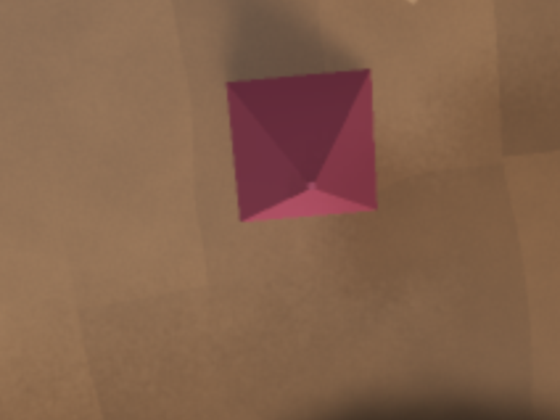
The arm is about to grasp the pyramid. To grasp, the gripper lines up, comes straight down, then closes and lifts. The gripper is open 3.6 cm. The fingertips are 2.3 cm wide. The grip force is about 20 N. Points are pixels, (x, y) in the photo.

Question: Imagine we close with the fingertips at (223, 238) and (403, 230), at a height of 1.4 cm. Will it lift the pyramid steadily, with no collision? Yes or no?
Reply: Yes
